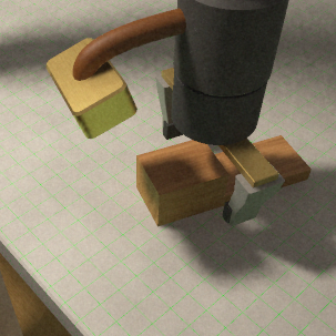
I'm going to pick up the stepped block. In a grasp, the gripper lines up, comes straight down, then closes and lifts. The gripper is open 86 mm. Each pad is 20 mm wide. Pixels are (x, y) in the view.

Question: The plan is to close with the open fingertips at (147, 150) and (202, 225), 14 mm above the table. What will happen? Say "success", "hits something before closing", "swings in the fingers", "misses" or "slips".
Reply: success
